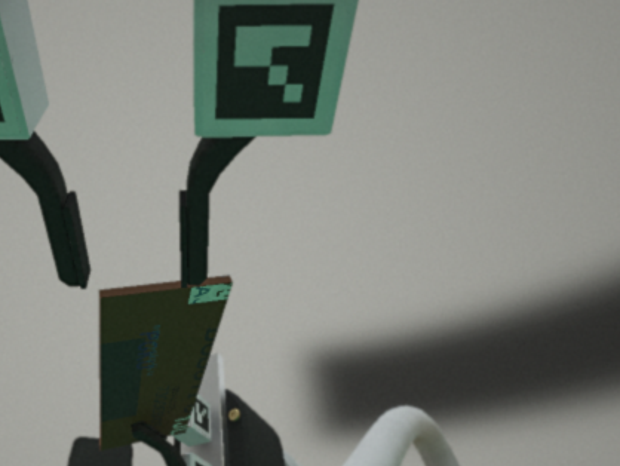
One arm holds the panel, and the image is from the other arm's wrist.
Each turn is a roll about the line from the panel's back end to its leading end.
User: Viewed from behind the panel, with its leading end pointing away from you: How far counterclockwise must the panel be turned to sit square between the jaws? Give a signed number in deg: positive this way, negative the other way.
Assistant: +16

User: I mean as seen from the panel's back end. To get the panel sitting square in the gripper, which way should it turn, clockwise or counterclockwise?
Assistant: counterclockwise

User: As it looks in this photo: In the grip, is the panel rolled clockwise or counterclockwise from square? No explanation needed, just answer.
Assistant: counterclockwise
